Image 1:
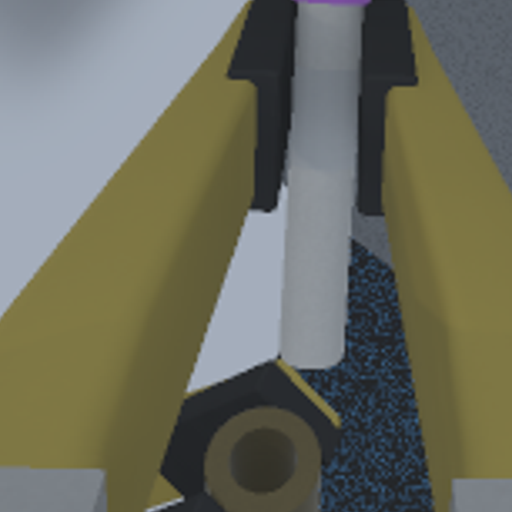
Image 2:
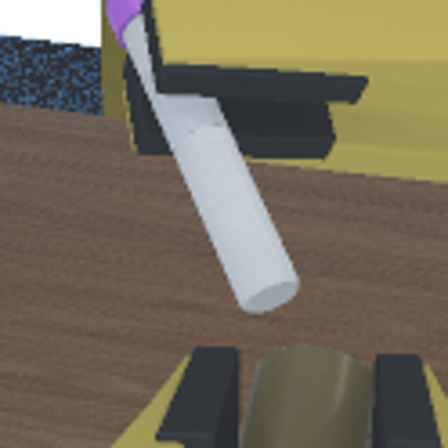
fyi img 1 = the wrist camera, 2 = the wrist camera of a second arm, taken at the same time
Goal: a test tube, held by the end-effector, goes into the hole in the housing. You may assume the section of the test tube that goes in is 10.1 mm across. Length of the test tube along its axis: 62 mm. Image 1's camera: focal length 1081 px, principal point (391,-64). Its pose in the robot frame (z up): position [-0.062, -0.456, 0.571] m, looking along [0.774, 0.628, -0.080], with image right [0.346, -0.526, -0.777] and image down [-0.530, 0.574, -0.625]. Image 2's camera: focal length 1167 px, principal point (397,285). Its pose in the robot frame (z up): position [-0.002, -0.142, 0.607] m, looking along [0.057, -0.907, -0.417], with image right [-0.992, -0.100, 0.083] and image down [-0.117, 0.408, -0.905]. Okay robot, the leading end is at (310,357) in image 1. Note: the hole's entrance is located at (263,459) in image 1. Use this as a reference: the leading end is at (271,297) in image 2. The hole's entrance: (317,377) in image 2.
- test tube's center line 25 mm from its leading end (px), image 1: (319,197)
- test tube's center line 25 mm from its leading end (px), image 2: (214,170)
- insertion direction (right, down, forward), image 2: [-0.13, 0.81, -0.57]

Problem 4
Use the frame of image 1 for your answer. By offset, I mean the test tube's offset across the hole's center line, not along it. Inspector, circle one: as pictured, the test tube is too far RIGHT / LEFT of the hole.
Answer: Right

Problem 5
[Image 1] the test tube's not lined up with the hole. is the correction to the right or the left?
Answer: to the left

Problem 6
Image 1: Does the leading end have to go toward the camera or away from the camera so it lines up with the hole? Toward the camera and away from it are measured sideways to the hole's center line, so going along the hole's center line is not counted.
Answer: toward

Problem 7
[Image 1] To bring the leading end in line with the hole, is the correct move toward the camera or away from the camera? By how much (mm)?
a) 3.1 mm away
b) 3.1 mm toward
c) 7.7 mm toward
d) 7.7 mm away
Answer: c
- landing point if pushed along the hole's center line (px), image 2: (252,380)
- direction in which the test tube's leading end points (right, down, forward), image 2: [0.42, 0.84, -0.35]
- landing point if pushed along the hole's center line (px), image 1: (309,411)

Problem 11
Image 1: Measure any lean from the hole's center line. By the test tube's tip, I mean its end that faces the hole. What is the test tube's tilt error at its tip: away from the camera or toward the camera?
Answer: The tip is off by 34.1° toward the camera.

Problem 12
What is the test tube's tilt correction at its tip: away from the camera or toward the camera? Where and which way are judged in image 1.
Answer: The tip needs 34.1° away from the camera.
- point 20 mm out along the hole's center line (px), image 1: (261,387)
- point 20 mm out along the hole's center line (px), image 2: (338,268)
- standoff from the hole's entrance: 15.3 mm

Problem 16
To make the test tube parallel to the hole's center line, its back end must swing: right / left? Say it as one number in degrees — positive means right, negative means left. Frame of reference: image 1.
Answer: -3.1

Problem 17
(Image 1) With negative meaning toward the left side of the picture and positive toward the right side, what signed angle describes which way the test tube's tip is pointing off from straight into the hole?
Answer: -3.1°

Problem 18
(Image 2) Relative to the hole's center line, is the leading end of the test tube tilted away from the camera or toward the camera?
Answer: away

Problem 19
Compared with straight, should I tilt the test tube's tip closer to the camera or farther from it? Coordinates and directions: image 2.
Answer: Closer to the camera.
